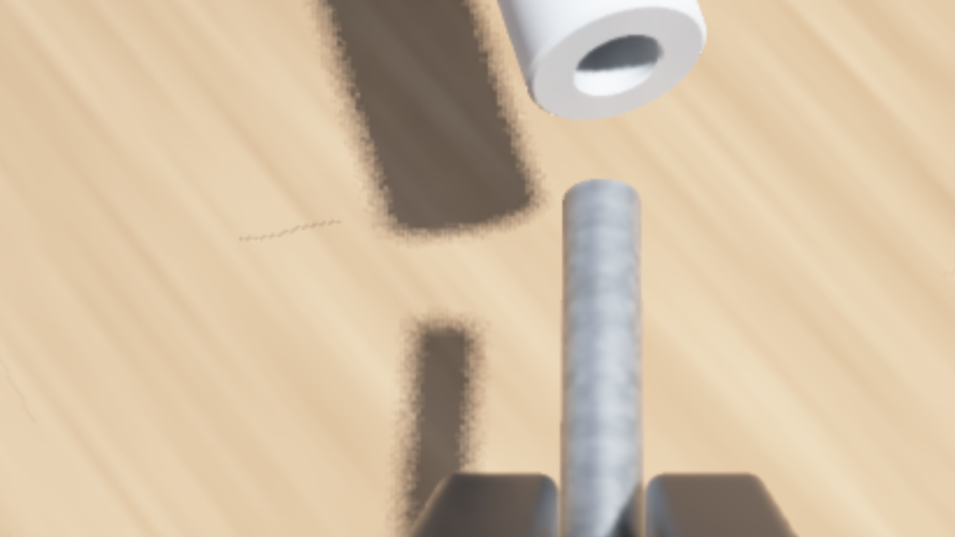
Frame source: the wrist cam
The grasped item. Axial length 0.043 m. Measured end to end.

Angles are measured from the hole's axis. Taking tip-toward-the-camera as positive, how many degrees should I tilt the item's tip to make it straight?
7.2 degrees
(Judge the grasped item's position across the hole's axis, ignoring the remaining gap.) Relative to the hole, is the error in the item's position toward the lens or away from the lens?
Toward the lens
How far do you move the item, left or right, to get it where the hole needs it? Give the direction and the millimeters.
4.3 mm right
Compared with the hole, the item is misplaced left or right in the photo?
Left
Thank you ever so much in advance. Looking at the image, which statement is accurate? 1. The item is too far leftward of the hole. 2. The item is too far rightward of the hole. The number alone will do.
1
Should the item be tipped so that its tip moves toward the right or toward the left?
Its tip should move toward the left.
